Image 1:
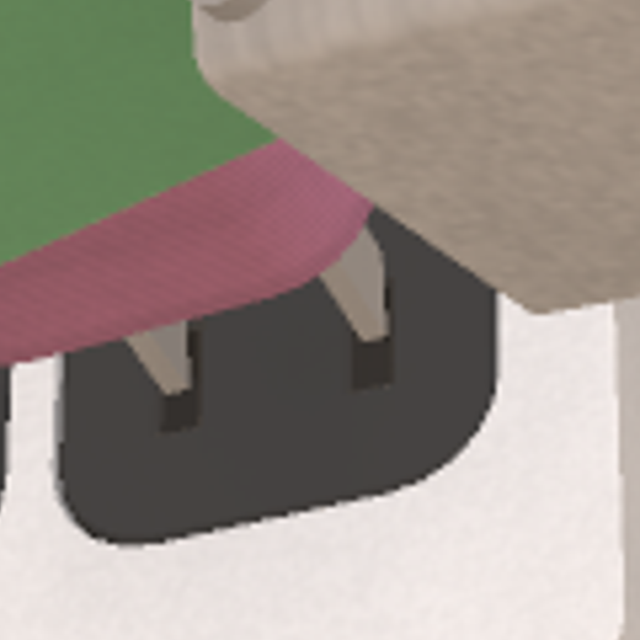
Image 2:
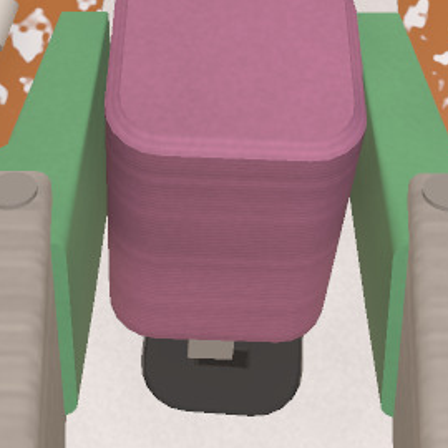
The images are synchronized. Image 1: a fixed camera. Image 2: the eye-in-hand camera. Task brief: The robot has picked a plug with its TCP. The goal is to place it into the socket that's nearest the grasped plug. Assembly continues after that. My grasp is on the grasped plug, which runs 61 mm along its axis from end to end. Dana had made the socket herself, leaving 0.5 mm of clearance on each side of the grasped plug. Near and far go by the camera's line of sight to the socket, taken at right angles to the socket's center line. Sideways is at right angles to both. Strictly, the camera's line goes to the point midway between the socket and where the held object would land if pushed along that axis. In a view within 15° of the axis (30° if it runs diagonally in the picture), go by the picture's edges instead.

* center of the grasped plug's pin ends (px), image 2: x=210, y=312
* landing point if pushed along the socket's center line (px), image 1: x=311, y=376
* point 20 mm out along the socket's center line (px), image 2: x=228, y=244
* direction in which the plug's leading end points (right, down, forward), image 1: [0.32, 0.53, 0.79]
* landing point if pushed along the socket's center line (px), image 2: x=209, y=330
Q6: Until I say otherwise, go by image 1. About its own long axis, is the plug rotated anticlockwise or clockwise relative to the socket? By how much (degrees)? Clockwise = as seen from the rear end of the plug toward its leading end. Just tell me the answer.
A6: anticlockwise, 3°
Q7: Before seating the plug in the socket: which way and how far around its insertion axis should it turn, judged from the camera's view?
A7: clockwise 3°
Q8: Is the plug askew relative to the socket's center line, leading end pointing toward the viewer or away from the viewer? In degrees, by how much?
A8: toward, 1°
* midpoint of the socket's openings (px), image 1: x=273, y=356
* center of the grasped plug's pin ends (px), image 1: x=276, y=327
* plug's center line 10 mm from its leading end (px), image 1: x=212, y=231
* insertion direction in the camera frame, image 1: [0.33, 0.50, 0.80]
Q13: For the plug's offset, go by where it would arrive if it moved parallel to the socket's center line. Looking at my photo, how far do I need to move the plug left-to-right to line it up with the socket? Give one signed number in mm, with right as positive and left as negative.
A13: -1.2 mm
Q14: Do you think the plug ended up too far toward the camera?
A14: Yes
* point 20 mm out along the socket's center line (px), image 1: x=139, y=174
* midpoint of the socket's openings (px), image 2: x=224, y=315
